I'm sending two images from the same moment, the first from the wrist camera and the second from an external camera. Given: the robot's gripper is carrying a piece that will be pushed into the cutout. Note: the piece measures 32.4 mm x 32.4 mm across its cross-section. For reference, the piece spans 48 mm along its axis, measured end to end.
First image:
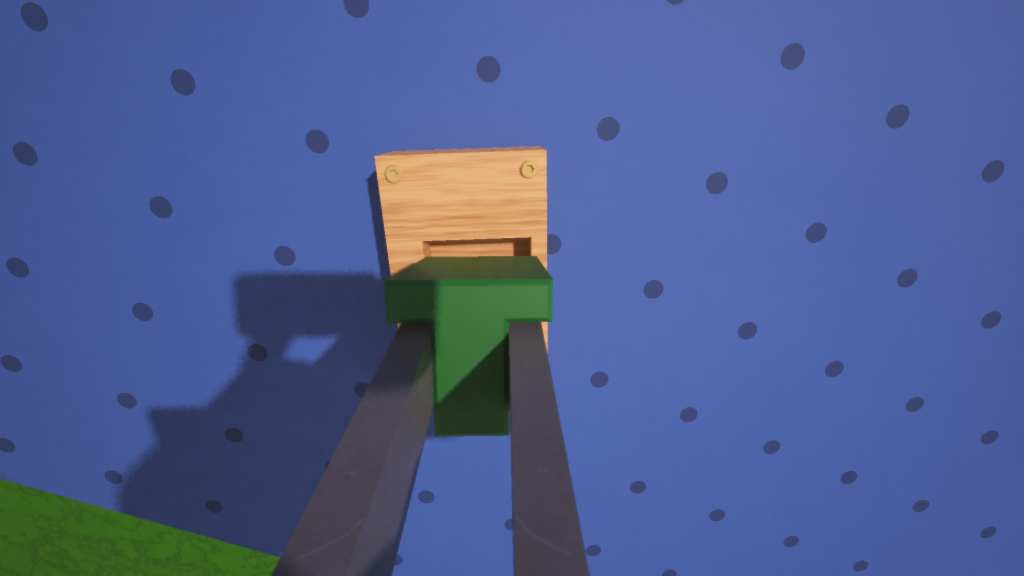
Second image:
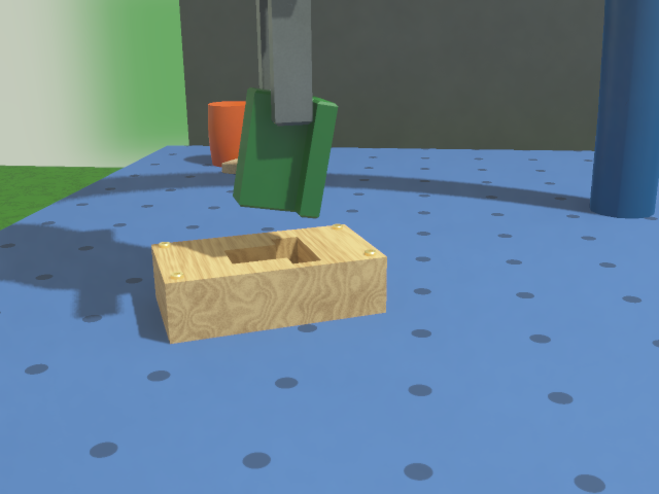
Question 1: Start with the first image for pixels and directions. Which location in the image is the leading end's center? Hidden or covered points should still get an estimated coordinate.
(482, 309)
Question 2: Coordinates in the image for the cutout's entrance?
(480, 290)
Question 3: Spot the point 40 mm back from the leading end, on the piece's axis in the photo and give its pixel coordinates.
(473, 349)
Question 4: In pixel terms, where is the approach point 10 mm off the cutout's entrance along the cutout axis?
(478, 300)
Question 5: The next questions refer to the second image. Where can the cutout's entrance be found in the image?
(269, 252)
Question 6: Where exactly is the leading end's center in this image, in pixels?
(272, 206)
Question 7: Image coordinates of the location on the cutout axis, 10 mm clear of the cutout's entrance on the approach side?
(268, 230)
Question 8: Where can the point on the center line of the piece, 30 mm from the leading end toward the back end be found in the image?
(283, 137)
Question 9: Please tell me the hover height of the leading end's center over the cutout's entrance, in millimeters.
21.2 mm
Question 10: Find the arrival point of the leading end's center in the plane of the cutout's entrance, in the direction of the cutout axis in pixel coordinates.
(274, 253)
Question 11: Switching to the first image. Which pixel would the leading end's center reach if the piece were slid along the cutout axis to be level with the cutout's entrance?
(485, 285)
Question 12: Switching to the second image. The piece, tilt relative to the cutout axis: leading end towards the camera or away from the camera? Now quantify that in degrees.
towards, 2 deg
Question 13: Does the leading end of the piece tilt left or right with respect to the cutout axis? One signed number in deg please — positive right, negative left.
-10
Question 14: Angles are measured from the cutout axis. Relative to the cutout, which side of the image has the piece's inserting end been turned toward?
Left
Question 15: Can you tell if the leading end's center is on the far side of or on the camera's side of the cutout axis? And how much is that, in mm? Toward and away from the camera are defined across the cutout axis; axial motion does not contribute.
camera's side, 1.5 mm
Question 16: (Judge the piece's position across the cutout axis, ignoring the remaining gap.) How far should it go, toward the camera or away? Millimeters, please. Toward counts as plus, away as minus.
-1.5 mm
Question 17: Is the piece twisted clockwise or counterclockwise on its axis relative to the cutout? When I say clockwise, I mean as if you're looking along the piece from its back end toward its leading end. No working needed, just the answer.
clockwise
